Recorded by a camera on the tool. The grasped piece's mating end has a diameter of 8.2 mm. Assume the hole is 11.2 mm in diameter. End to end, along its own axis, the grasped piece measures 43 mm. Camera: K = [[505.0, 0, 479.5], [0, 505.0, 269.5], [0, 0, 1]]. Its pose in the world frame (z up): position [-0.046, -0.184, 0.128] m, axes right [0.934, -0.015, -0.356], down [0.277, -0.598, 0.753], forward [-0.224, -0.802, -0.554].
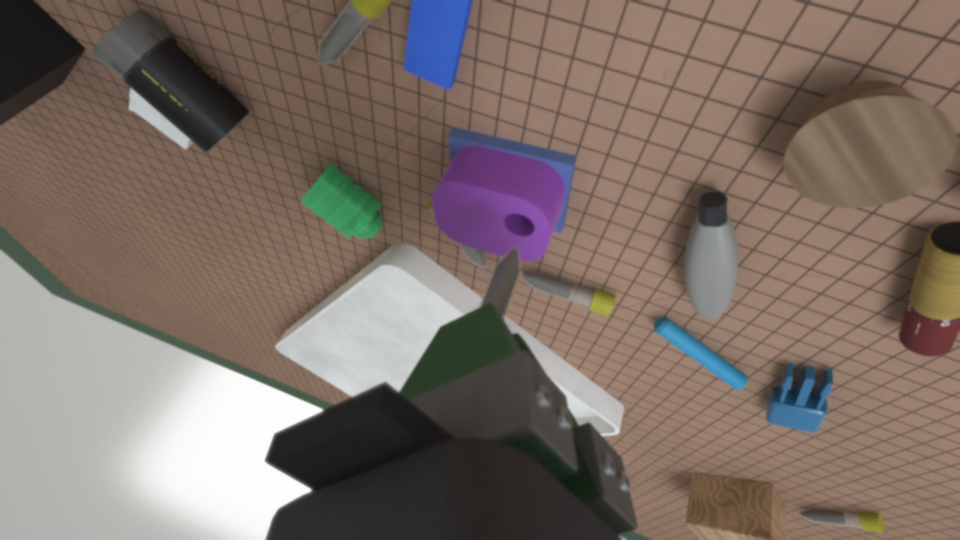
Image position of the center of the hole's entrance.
(519, 225)
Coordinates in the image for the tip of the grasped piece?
(515, 248)
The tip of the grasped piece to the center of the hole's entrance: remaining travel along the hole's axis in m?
0.0190 m
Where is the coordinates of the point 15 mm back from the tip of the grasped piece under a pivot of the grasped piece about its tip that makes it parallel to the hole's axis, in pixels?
(499, 286)
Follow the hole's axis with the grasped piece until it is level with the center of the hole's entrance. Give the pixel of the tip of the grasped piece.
(534, 207)
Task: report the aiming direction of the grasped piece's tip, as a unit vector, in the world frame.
[-0.02, 0.06, -1.00]
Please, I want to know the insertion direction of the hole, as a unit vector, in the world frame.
[0.00, 0.00, -1.00]
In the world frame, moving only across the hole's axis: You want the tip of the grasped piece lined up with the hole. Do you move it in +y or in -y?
-y
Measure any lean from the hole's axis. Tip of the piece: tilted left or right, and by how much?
Left by 2°
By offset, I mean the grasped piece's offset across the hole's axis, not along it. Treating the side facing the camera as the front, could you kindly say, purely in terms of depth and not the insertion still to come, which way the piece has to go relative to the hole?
Toward the back
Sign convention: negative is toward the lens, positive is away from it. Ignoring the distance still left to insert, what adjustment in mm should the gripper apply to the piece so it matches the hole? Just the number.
11.5
